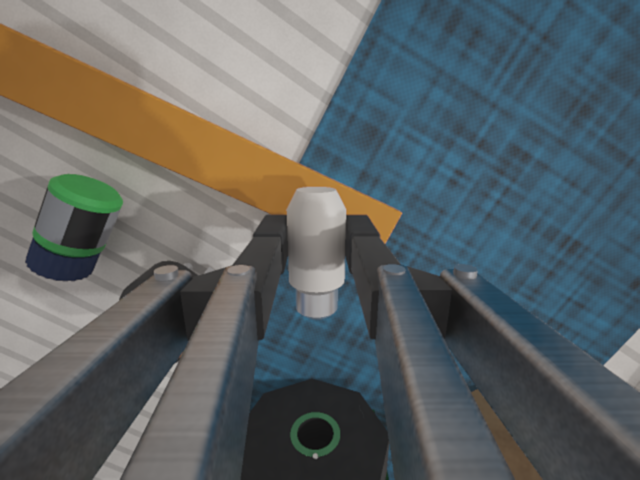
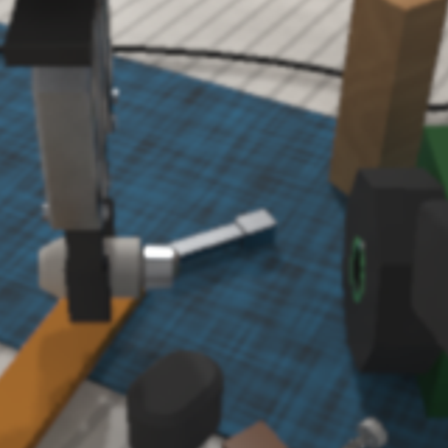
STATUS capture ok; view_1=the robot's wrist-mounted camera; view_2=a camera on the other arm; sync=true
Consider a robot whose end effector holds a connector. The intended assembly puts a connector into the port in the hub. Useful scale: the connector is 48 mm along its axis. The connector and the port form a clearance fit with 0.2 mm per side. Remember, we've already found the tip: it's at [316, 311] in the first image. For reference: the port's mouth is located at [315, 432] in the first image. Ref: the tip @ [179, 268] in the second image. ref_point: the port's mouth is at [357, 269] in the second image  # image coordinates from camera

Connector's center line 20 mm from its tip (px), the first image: [316, 264]
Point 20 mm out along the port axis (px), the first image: [315, 397]
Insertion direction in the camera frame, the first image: [0.00, 0.95, 0.31]
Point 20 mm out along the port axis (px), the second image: [300, 269]
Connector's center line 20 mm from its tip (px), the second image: [122, 268]
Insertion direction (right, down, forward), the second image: [1.00, 0.00, -0.01]
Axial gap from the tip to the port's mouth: 62 mm
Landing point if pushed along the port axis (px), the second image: [356, 269]
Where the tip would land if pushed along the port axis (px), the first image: [317, 431]
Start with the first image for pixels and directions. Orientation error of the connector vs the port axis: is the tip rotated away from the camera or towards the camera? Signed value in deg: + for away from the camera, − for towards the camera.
0
